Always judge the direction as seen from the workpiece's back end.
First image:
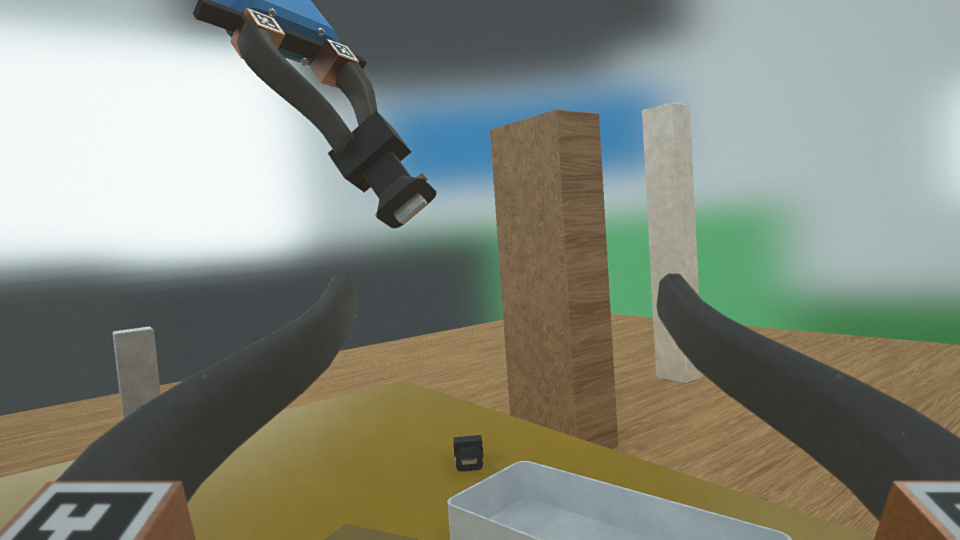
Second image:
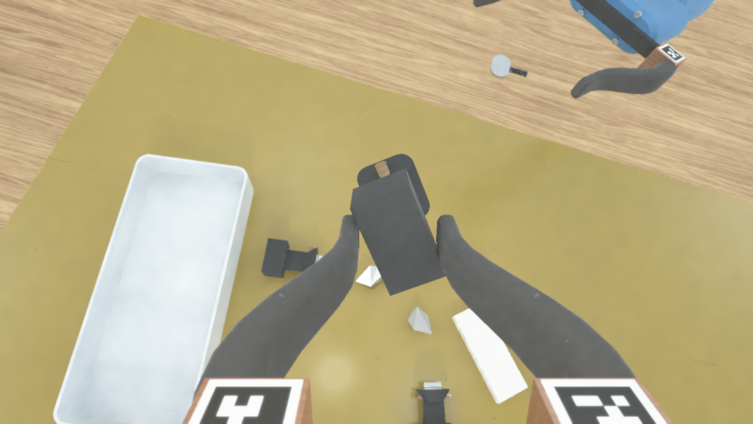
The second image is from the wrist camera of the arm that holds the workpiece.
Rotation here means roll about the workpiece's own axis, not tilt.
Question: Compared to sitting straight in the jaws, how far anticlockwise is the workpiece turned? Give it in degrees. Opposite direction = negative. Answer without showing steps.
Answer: 22
